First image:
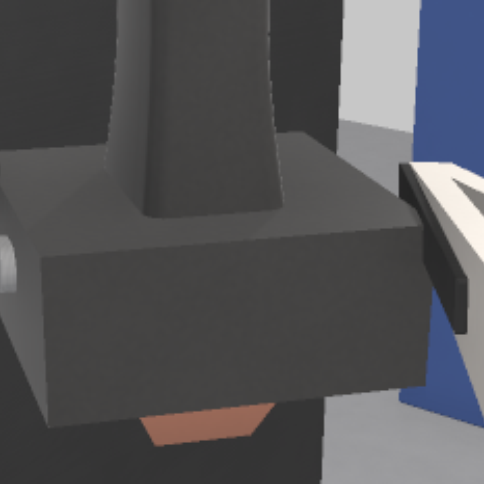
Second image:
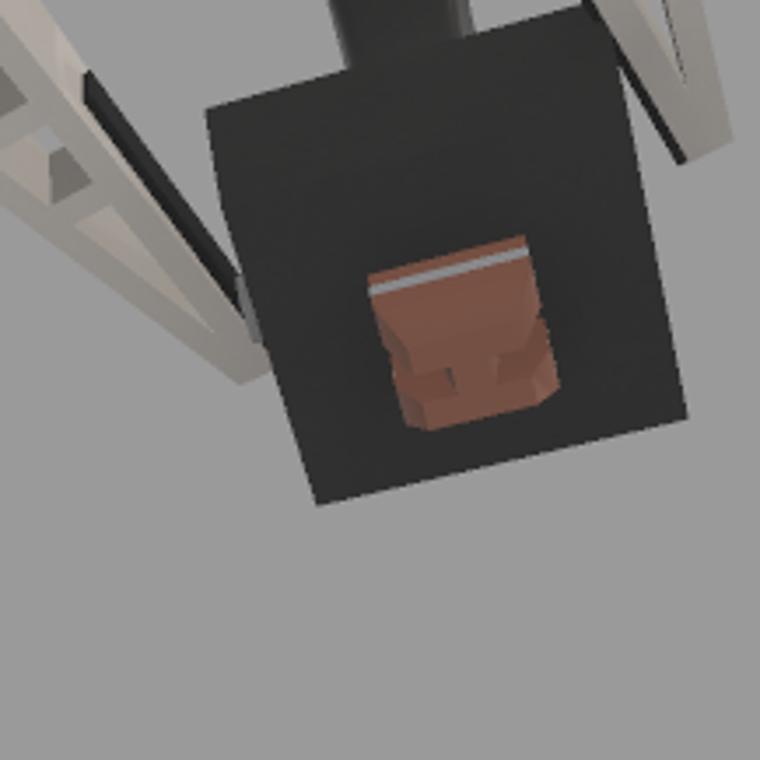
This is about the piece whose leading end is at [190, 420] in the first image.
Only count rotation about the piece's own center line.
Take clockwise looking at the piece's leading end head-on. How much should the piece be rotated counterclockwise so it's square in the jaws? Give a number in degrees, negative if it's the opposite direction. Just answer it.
15
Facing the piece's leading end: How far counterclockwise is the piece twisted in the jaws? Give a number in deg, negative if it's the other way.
-15
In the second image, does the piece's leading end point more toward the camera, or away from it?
Toward
